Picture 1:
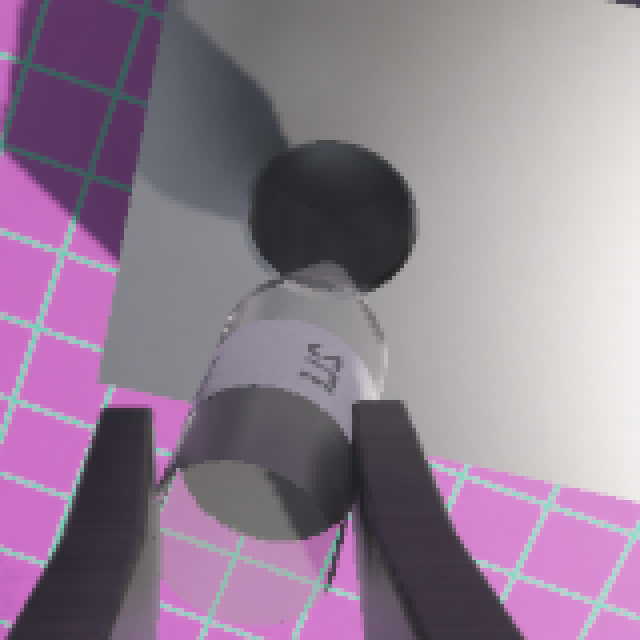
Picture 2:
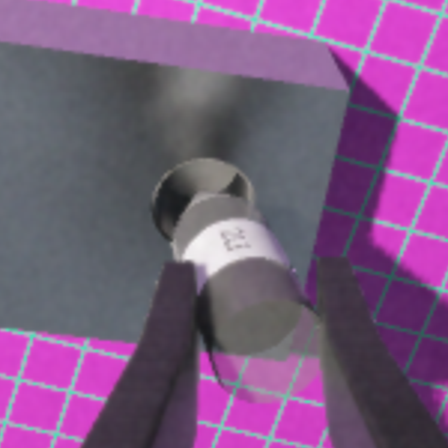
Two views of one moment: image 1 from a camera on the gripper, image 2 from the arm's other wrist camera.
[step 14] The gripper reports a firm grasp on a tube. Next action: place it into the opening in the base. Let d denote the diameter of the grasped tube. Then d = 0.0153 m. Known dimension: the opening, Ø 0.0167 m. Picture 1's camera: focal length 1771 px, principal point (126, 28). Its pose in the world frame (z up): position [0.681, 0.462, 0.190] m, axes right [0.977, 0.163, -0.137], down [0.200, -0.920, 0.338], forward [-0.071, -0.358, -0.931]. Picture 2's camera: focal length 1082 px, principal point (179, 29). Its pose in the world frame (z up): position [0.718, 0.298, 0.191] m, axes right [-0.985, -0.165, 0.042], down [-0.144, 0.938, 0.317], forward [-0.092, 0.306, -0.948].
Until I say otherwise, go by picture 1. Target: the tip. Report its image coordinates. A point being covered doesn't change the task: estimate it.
(329, 278)
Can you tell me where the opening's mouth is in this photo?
(329, 221)
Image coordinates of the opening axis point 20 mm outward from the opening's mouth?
(322, 317)
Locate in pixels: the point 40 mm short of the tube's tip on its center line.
(249, 516)
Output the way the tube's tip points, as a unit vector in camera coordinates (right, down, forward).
[0.26, -0.35, 0.90]
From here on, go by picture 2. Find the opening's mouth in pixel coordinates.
(203, 206)
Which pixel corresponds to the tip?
(204, 200)
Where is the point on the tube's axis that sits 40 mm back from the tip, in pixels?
(262, 336)
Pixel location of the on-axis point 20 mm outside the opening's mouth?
(212, 267)
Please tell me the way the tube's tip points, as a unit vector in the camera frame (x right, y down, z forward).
[-0.17, -0.30, 0.94]
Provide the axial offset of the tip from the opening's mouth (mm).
5.2 mm
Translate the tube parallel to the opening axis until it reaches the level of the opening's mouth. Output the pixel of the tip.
(202, 186)
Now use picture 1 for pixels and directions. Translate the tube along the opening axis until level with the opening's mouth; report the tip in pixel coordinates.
(331, 255)
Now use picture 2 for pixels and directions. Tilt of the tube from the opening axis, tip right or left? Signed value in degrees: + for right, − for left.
-7
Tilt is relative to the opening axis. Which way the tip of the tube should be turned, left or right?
It should be turned to the right.
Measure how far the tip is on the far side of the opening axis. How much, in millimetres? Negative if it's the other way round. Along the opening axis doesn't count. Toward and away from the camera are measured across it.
-3.8
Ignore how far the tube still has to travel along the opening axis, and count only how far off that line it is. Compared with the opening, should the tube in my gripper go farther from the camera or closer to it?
It should go farther from the camera.
